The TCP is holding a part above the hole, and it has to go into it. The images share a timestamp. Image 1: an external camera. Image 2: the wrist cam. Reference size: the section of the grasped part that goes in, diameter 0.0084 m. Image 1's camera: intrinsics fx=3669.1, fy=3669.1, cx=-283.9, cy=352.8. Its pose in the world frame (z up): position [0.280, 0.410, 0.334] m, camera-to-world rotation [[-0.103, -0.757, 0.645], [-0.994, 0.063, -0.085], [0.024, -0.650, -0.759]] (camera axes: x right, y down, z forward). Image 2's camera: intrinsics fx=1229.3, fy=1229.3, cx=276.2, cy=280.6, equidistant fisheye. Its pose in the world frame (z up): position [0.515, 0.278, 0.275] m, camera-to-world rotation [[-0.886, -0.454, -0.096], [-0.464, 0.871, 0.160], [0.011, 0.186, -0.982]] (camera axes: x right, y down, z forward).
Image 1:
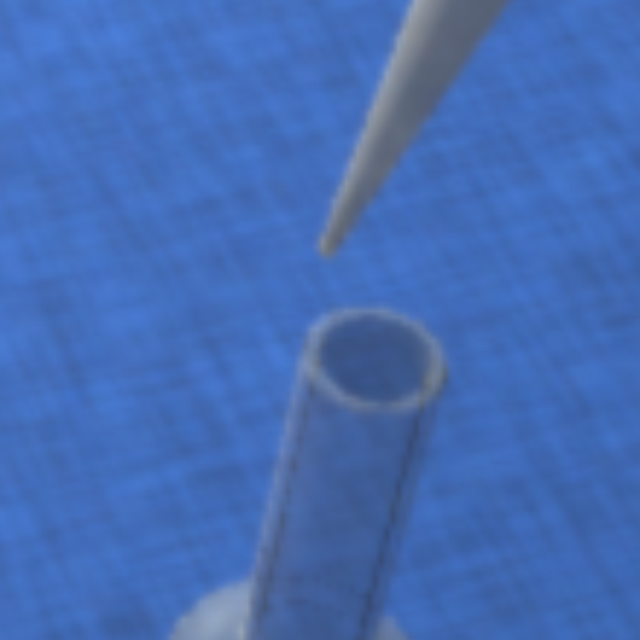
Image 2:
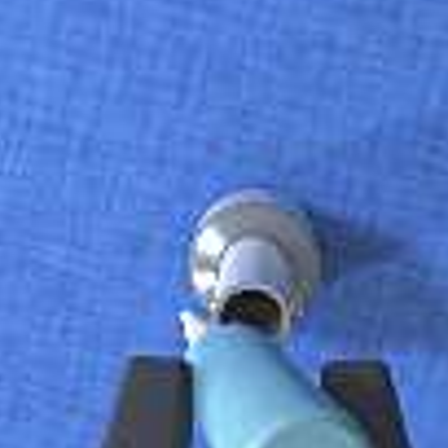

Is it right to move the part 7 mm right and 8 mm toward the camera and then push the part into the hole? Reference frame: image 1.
Not yet. Swing the part's rear end 10° left and 5° away from the camera, pivoting on its tip. Then make that move, and push it straight in.
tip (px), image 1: (326, 250)
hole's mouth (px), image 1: (376, 358)
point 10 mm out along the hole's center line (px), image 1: (393, 288)
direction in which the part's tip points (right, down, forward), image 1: [-0.16, 0.54, 0.82]
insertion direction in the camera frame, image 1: [-0.02, 0.65, 0.76]
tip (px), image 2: (187, 314)
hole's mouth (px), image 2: (251, 320)
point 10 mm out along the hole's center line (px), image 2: (251, 334)
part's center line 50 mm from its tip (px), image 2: (234, 379)
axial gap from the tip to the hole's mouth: 4 mm
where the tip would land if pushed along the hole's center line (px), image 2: (188, 309)
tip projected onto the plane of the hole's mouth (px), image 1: (320, 279)
